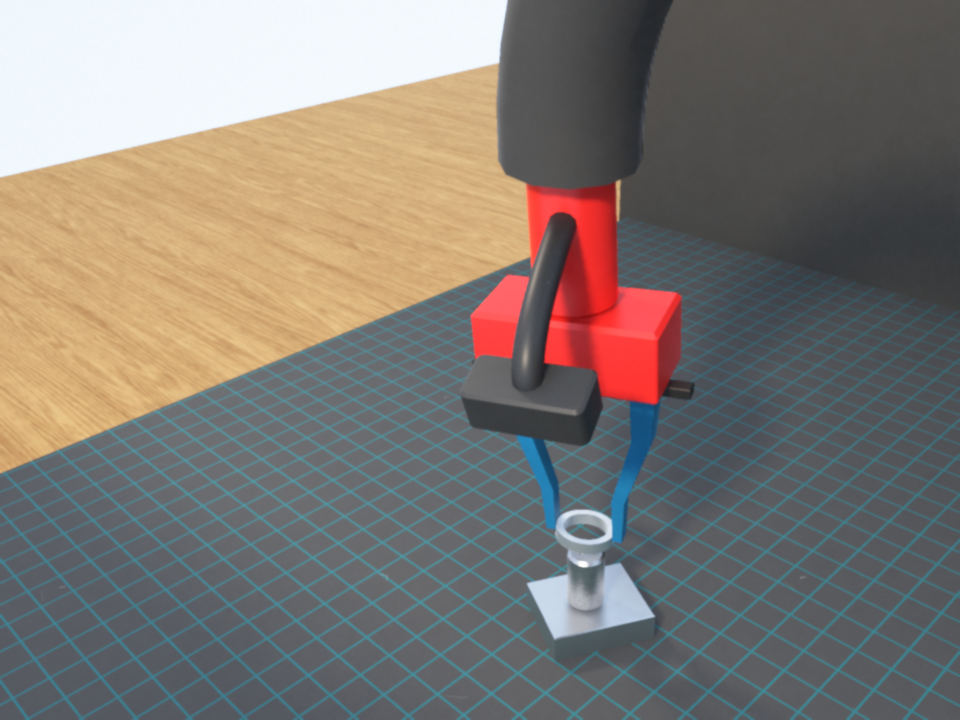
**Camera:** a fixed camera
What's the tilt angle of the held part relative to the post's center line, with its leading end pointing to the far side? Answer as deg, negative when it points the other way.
-3

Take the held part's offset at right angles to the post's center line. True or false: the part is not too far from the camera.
True
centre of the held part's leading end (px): [584, 536]
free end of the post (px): [586, 552]
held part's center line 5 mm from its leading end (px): [585, 529]
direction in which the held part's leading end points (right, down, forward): [-0.03, 0.90, 0.43]
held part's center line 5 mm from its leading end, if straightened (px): [585, 529]
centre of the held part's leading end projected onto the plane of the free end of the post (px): [584, 554]
